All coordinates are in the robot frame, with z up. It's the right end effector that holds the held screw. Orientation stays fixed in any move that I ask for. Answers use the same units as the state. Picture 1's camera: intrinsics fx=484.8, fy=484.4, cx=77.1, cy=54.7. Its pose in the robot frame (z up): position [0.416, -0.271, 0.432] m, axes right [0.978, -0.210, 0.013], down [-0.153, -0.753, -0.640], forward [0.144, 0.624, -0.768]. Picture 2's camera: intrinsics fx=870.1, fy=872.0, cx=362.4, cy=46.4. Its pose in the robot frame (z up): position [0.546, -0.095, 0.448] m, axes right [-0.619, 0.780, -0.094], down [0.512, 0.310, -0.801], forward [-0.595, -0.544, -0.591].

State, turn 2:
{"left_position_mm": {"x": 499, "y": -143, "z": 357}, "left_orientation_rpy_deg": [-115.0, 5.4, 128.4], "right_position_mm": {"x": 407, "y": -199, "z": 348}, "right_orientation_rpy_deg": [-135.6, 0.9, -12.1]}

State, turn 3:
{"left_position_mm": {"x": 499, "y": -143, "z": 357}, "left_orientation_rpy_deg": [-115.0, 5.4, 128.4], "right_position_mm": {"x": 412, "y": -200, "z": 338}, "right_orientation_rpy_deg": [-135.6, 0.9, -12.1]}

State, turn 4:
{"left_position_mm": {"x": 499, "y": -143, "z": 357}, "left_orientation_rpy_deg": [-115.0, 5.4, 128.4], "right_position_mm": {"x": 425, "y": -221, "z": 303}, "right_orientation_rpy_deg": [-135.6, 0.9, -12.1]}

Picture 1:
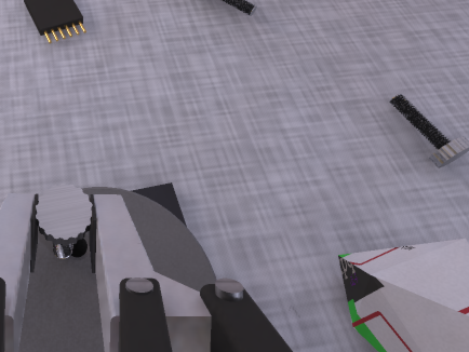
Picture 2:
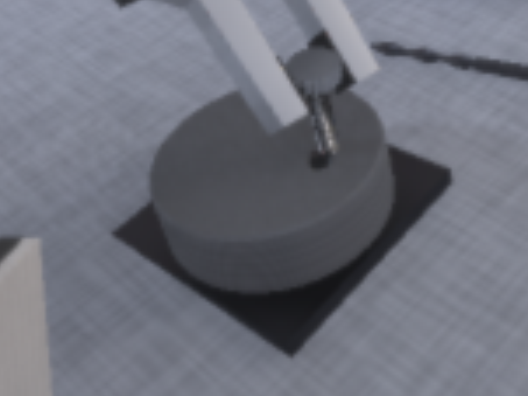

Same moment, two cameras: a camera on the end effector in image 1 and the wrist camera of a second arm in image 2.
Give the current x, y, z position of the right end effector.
{"x": 425, "y": -221, "z": 303}
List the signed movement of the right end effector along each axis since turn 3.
{"x": 13, "y": -21, "z": -35}
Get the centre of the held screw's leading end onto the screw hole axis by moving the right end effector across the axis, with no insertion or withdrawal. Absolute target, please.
{"x": 429, "y": -221, "z": 303}
